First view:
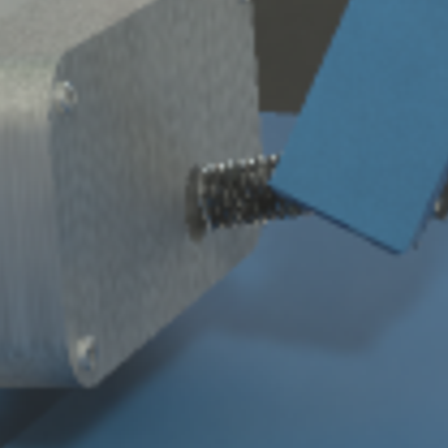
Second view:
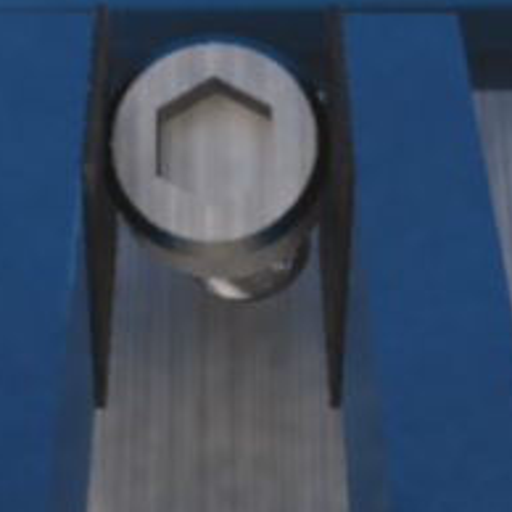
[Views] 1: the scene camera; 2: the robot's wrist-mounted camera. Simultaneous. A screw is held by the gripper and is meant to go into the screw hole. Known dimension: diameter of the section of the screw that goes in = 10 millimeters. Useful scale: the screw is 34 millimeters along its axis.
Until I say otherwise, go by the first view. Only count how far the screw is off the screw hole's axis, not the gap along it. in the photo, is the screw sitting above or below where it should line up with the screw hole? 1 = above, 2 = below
1

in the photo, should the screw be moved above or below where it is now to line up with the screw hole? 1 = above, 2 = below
2

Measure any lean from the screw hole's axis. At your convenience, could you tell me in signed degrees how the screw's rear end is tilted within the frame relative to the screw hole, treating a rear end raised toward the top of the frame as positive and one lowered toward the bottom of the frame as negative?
+8°

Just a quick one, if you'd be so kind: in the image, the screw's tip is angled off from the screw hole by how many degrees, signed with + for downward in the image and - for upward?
+8°
